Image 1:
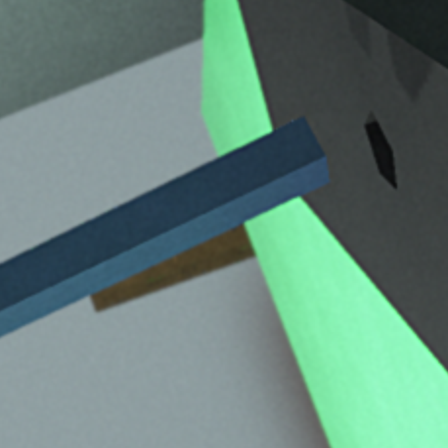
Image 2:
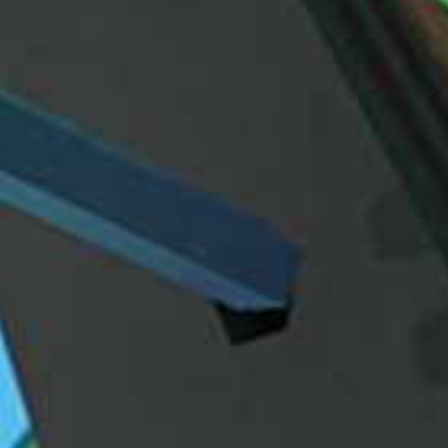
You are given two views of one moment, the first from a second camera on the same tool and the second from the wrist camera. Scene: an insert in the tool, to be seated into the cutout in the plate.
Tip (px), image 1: (312, 146)
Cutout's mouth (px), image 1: (380, 150)
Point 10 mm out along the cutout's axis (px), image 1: (293, 182)
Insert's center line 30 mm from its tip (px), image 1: (65, 265)
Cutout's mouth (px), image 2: (255, 298)
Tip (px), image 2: (264, 269)
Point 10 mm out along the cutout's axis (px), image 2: (195, 258)
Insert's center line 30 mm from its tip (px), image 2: (51, 165)
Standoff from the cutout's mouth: 7.7 mm
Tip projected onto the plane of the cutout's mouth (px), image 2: (310, 300)
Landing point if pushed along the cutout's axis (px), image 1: (383, 120)
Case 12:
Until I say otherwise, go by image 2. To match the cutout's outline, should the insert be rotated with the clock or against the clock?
against
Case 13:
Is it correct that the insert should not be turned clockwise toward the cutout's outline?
Yes
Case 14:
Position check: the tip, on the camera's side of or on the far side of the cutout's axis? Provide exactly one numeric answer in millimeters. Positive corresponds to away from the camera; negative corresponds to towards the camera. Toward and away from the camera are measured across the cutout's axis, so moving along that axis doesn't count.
-5.5
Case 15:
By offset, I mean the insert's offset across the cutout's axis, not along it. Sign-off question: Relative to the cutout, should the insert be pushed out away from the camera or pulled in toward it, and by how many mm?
Out away from the camera, 5.5 mm
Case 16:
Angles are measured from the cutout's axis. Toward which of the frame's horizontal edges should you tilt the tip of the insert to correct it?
Toward the bottom edge
